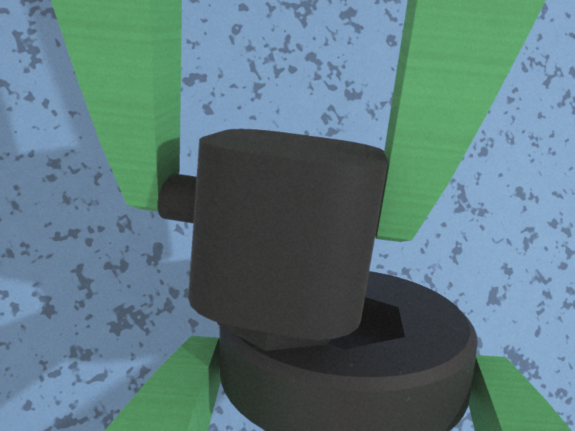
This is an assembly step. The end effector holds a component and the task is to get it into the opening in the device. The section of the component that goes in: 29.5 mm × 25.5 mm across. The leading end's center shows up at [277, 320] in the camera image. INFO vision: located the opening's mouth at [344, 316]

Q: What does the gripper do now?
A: Swing the component's rear end 5.1° to the left, pivoting on its leading end. Move the component 15.8 mm to the right and 6.4 mm further from the camera. Then guide it straight in.
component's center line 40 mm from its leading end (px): [298, 147]
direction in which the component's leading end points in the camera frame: [-0.12, 0.96, 0.26]
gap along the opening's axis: 1.3 mm
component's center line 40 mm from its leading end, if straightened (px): [281, 146]
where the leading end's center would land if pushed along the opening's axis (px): [277, 325]
